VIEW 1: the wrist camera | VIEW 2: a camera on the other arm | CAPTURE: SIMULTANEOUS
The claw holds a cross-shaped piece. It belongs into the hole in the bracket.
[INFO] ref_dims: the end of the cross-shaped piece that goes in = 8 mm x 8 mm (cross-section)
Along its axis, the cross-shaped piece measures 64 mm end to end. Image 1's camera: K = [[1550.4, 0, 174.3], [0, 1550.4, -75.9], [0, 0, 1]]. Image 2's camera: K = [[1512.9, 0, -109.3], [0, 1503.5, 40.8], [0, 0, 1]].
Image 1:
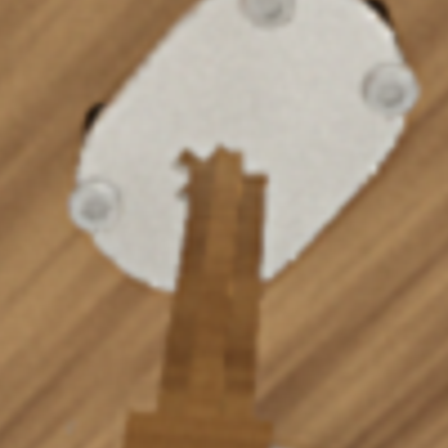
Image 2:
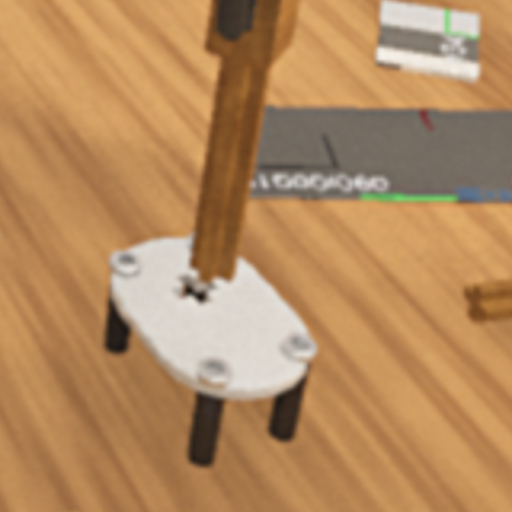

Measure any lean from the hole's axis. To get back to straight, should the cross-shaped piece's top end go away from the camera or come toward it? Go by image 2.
Toward

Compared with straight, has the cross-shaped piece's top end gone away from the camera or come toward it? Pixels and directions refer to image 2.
Away

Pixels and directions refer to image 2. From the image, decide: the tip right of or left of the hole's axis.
Right

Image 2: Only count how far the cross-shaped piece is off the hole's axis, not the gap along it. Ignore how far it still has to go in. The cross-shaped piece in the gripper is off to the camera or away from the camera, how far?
To the camera, 3.1 mm.

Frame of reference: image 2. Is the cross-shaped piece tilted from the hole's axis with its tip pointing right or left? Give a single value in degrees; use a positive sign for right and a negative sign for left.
0

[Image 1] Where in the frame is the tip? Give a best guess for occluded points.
(230, 182)

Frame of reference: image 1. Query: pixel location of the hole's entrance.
(207, 177)

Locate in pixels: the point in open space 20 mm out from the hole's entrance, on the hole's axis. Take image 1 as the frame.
(210, 276)

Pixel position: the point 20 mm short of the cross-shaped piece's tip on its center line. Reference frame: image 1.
(218, 290)

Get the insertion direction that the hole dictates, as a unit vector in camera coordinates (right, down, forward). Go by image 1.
[0.00, -0.34, 0.94]

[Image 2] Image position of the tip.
(211, 271)

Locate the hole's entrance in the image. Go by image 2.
(194, 288)

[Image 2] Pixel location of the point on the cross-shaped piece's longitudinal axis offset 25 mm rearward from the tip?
(231, 151)

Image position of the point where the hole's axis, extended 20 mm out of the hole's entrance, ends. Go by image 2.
(207, 201)

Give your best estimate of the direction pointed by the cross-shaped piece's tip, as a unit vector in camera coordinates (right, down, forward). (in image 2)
[-0.04, 0.89, 0.45]

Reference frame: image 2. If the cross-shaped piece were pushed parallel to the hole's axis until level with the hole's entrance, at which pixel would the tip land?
(207, 302)

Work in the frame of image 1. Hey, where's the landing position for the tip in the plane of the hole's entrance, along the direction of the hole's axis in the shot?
(228, 150)

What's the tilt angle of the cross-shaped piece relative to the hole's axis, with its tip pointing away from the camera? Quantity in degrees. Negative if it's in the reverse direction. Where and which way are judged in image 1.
-1

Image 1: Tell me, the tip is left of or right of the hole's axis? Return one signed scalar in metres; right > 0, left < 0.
+0.0024

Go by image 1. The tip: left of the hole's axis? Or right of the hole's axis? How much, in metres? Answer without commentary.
0.0024 m right

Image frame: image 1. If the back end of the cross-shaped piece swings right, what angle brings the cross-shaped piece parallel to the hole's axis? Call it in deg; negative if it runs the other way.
+5

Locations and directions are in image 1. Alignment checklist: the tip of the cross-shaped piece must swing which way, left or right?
left
